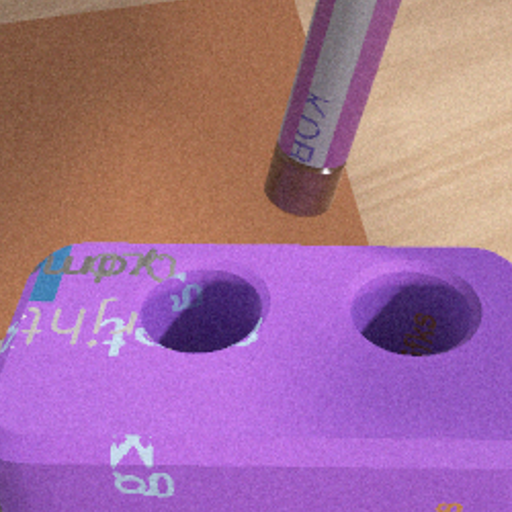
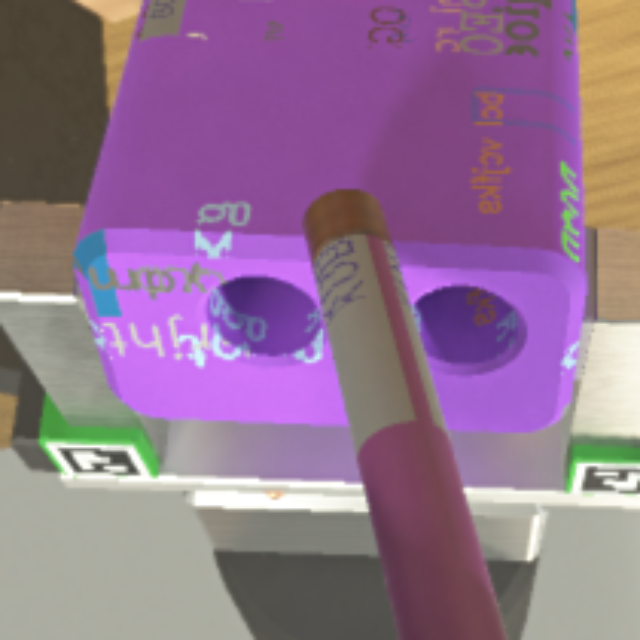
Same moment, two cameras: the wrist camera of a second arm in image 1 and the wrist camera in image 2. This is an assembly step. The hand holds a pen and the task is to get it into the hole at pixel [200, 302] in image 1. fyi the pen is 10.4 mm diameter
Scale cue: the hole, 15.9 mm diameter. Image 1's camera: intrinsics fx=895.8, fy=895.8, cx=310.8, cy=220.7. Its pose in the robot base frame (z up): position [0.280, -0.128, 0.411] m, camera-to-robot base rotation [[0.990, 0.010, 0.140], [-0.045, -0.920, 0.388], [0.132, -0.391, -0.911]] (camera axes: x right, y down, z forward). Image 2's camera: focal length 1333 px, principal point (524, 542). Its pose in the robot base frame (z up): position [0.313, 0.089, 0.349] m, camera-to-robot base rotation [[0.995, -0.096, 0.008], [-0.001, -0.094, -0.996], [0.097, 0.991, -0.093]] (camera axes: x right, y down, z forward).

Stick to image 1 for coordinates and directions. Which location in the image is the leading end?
(296, 199)
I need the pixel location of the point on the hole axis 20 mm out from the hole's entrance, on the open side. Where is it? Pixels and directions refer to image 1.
(189, 177)
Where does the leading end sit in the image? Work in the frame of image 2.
(342, 216)
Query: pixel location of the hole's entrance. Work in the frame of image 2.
(263, 323)
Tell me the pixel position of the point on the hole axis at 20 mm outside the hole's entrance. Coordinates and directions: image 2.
(245, 435)
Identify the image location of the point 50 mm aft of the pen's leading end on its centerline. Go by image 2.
(424, 531)
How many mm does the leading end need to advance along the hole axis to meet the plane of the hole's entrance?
1.2 mm
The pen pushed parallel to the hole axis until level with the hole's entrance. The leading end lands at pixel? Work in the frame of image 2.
(343, 210)
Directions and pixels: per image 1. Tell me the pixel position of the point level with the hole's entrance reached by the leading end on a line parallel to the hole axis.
(296, 206)
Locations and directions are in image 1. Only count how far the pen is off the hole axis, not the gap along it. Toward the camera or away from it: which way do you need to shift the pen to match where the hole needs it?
Toward
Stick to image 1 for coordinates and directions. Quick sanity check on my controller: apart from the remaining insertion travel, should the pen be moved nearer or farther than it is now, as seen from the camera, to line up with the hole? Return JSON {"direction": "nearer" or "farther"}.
{"direction": "nearer"}
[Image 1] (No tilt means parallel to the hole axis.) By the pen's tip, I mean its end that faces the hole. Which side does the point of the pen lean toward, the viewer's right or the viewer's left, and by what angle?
The viewer's left, 14°
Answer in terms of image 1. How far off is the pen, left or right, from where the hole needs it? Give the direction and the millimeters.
13.8 mm right
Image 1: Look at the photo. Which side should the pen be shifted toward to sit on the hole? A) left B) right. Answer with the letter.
A
